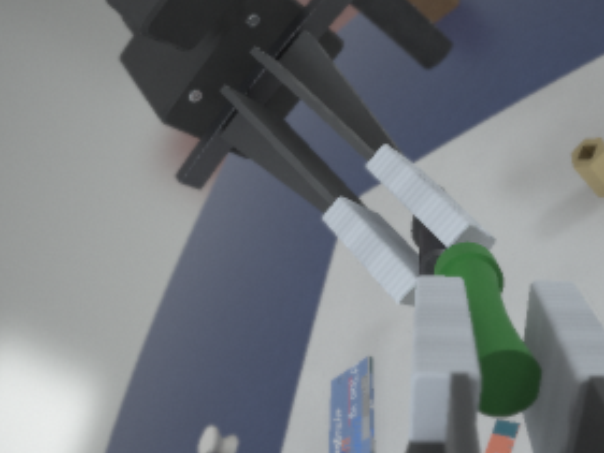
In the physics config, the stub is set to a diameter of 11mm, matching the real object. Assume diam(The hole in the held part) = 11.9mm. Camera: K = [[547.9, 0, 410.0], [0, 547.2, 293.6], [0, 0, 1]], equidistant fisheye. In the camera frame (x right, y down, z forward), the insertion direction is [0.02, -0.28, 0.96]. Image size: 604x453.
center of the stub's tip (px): (439, 270)
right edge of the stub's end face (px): (455, 270)

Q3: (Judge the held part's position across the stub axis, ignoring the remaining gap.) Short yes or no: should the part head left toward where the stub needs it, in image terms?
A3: Yes
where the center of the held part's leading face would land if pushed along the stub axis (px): (465, 271)
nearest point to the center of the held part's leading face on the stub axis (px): (439, 271)
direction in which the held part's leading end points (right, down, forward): [-0.03, -0.38, 0.93]

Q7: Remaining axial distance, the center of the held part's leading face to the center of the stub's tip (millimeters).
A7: Unclear when looking along the axis: probably 0 to 8 mm. A side view would help.
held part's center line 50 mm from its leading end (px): (499, 369)

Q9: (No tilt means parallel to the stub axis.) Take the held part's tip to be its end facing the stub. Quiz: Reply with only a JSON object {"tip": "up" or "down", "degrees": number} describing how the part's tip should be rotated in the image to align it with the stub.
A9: {"tip": "down", "degrees": 6}
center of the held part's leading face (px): (466, 272)
